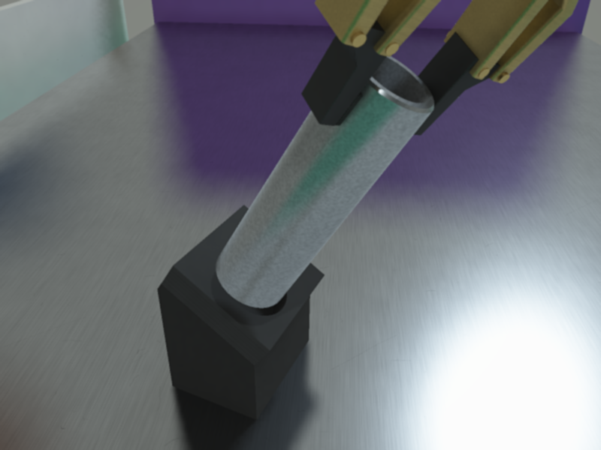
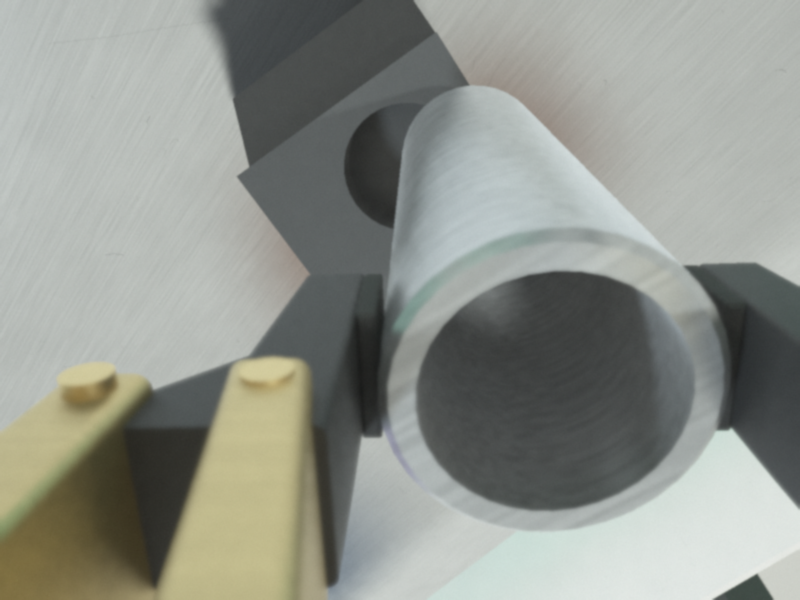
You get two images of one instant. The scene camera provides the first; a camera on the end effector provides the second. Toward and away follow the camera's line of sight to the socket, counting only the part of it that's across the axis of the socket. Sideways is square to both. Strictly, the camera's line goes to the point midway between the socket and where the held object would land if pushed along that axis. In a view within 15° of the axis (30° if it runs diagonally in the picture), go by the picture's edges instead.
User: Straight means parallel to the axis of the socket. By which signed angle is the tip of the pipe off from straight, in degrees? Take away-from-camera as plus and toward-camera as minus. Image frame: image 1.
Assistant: -2°

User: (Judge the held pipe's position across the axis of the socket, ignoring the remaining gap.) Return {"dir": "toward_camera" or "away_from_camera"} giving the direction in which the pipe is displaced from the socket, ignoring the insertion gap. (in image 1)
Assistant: {"dir": "toward_camera"}

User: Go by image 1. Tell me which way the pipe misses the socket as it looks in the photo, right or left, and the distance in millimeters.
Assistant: Left, 5.7 millimeters

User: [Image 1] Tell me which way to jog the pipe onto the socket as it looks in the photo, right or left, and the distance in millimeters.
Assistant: Right, 5.7 millimeters

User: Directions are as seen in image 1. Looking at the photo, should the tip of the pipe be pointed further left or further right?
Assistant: It should be pointed further left.
